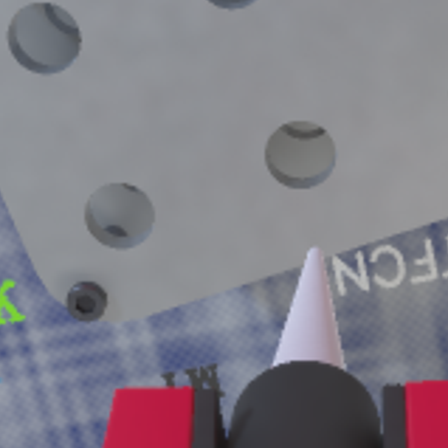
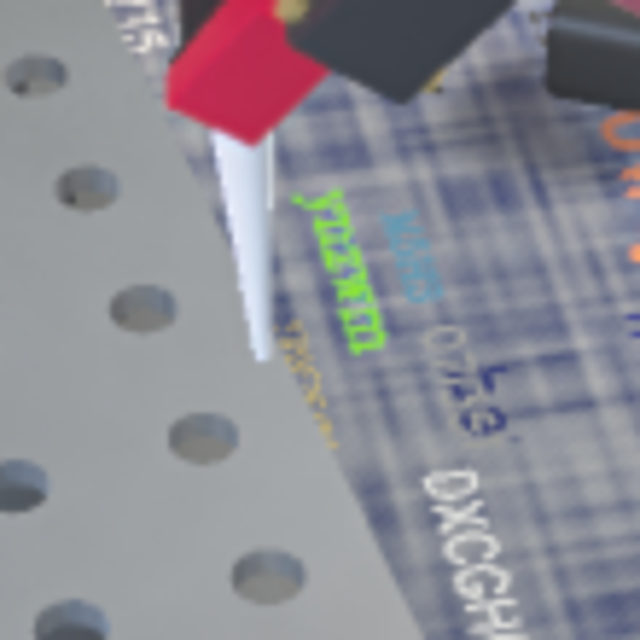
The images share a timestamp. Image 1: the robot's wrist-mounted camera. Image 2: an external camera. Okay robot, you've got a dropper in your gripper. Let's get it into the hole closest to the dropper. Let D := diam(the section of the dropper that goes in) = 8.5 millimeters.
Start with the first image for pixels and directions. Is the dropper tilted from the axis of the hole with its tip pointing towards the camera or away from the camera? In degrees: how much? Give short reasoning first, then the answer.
If it were straight, the dropper would be seen about 21° from end-on
It's seen about 19° from end-on
Its rear end leans 21 - 19 = 2° towards the camera, so its tip points away from the camera
So: Away, 2°

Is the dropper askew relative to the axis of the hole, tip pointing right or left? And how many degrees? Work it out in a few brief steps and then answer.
Tip at (315, 253)
30 mm back along its center line: (309, 353)
If it were straight, that would be at (310, 367)
The difference has a component of 1.5 px left
At about 10.32 px/mm, that's 1.5 / 10.32 = 0.1 mm
Its rear end leans asin(0.1 / 30) = 0° that way
So: 0°

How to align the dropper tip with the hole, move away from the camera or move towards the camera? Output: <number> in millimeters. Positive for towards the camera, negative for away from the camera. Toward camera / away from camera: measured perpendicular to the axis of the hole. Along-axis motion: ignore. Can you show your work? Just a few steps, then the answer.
The first image: tip at (315, 253), hole at (300, 155)
The second image: tip at (262, 356), hole at (268, 576)
Let g be the gap along the axis, d the offset away from the first image's camera, and s the offset to the right in the first image
s ≈ 2.8 mm
In the first image it looks 11.4 mm out along the axis: 0.3 g + 0.95 d - 0.02 s = 11.4
In the second image it looks 28.5 mm out along the axis: 0.67 g - 0.07 d + 0.74 s = 28.5
Solving: g = 39.4 mm, d = -0.4 mm
So: -0.4

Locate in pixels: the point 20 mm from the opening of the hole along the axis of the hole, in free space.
(296, 200)

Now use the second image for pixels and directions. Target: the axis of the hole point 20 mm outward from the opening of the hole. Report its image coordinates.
(266, 476)

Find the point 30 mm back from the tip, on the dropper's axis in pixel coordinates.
(247, 183)

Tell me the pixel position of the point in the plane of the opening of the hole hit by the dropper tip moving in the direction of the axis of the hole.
(266, 561)

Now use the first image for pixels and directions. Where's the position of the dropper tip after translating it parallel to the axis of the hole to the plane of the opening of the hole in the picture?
(320, 153)

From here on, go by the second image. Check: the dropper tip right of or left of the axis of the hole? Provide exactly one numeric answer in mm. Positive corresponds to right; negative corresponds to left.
-0.2
